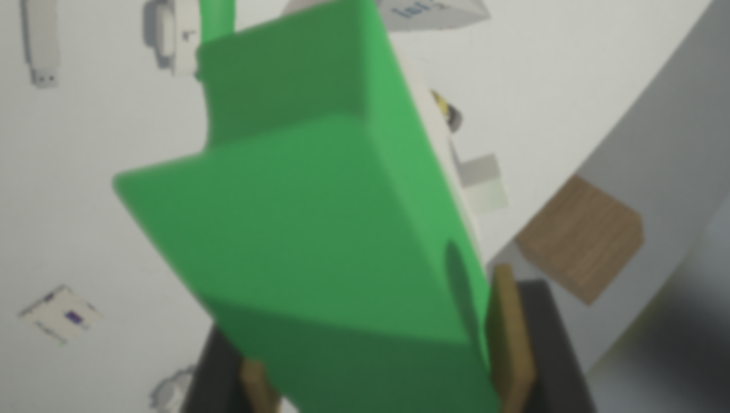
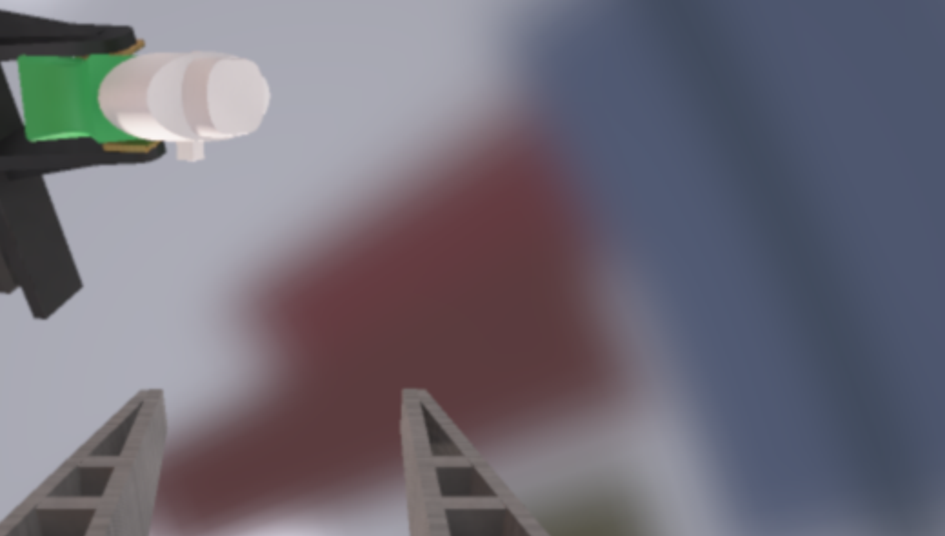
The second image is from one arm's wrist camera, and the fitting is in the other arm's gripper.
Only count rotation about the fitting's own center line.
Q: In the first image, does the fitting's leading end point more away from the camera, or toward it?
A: away
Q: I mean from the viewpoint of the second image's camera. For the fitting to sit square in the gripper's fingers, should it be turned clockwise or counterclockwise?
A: counterclockwise
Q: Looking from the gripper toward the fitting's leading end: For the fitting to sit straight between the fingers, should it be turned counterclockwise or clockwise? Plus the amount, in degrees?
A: clockwise, 20°
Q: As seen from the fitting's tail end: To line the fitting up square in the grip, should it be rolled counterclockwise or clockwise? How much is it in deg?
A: clockwise, 20°
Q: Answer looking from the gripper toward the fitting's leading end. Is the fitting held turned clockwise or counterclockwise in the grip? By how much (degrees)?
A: counterclockwise, 20°
